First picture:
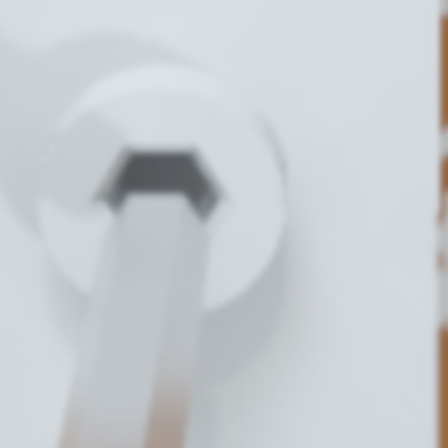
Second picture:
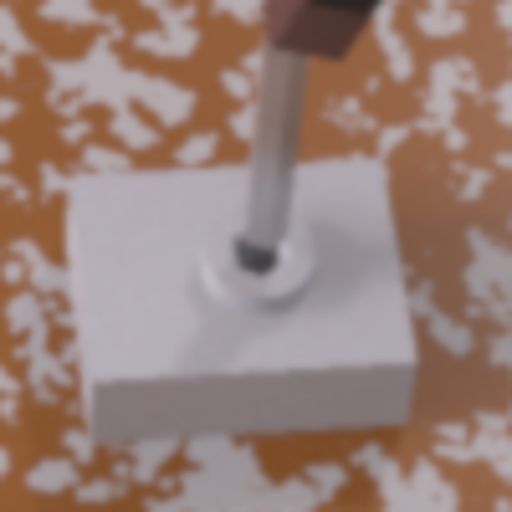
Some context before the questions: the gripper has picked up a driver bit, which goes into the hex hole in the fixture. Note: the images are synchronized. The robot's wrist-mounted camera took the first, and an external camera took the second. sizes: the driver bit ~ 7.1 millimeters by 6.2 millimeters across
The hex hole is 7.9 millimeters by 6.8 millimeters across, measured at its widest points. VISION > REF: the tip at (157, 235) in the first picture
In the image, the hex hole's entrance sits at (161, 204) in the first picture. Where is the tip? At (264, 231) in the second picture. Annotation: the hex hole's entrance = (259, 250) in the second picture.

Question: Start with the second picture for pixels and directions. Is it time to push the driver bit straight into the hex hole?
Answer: Yes. It's lined up and straight, so guide it straight in.
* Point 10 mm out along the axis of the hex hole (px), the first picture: (151, 263)
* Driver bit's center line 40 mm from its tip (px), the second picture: (284, 62)
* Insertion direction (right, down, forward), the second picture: [-0.05, 0.72, 0.69]
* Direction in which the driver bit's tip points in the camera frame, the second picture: [-0.05, 0.72, 0.69]
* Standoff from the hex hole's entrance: 4.6 mm
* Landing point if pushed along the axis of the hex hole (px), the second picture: (262, 250)
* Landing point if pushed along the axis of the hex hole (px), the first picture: (161, 209)
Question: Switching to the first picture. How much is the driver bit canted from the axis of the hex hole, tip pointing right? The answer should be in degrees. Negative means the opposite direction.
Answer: 0
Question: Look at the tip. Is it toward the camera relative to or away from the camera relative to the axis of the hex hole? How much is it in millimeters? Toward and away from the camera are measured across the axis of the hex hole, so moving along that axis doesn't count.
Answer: Away, 0.3 mm
